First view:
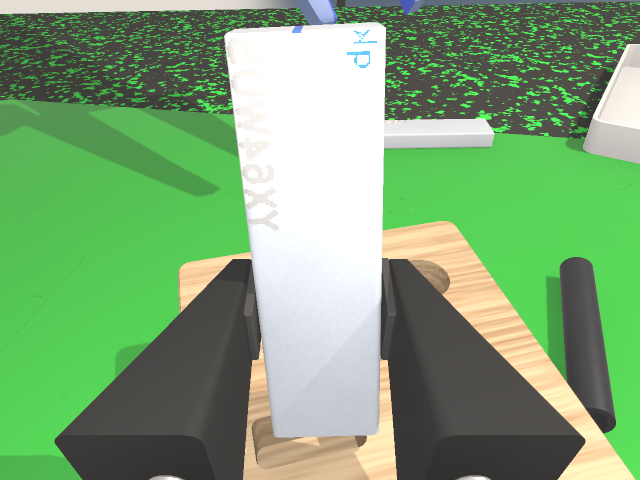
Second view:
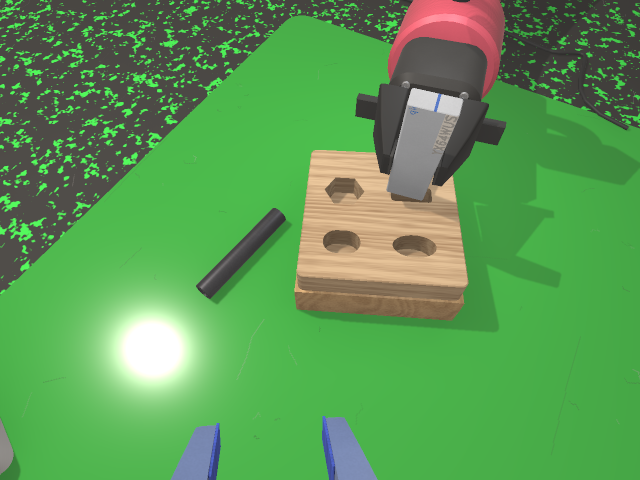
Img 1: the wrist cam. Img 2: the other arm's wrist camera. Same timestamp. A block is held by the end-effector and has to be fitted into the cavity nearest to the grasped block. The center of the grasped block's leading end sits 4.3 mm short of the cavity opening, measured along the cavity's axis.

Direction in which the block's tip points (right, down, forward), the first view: [0.04, 0.89, 0.46]
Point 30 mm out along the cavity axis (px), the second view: [420, 160]
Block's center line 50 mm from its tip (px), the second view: [421, 144]
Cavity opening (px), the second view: [411, 194]
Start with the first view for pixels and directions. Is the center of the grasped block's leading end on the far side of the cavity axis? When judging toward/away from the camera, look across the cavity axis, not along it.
Yes
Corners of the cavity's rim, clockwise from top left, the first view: [250, 420], [354, 396], [369, 444], [257, 471]
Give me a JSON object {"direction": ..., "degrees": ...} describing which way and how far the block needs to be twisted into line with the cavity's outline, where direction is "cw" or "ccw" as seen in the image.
{"direction": "ccw", "degrees": 13.8}
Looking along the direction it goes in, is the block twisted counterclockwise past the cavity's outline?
No.
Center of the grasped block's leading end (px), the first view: [325, 419]
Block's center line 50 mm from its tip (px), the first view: [315, 223]
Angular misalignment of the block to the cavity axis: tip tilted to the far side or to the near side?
Near side
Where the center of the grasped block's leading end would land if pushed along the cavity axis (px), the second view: [404, 193]
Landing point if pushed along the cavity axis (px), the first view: [325, 428]
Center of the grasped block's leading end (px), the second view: [405, 189]
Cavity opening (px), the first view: [308, 432]
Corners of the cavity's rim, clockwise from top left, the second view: [390, 186], [430, 188], [432, 203], [391, 200]
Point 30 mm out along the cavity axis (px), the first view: [306, 356]
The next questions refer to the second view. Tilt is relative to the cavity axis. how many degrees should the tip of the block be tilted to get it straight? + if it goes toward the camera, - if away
+14.1°
